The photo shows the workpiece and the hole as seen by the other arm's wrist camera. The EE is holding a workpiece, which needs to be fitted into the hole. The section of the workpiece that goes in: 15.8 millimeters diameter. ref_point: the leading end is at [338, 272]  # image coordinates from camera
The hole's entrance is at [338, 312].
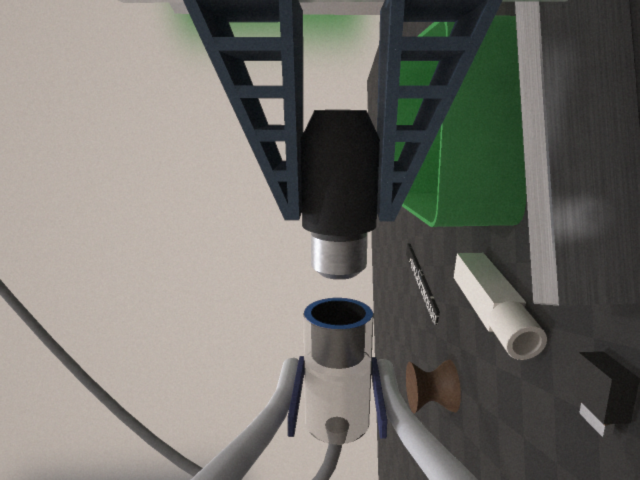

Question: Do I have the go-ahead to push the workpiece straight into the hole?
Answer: Yes. It's lined up and straight, so slide it straight in.
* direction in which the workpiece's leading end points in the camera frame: [0.00, 0.95, 0.32]
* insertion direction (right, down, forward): [0.00, 0.95, 0.32]
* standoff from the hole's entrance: 12.7 mm
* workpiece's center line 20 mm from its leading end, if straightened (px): [339, 203]
